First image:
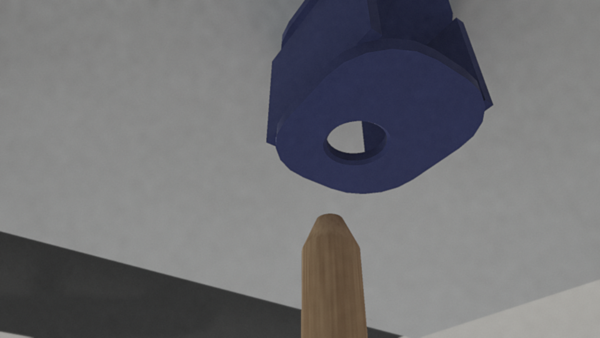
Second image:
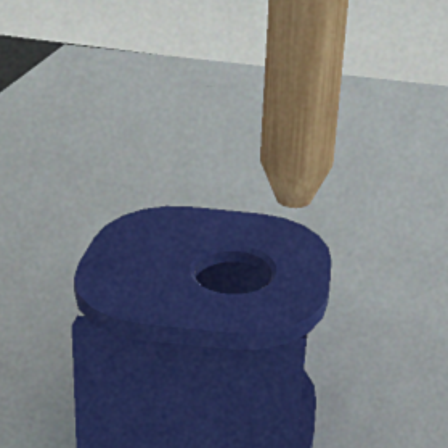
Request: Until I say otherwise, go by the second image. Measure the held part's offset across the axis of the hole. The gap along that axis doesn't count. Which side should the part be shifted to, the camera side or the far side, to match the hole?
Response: The far side, 2 mm.
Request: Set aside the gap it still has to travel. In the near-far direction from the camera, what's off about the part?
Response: It's too near the camera.
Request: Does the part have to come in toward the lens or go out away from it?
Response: out
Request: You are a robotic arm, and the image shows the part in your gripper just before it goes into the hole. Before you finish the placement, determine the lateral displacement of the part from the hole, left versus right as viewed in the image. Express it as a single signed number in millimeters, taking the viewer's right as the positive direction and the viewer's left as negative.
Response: +11 mm
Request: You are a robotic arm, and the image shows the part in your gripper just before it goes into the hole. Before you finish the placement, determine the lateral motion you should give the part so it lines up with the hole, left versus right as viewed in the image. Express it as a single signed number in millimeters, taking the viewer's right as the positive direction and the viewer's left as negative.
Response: -11 mm
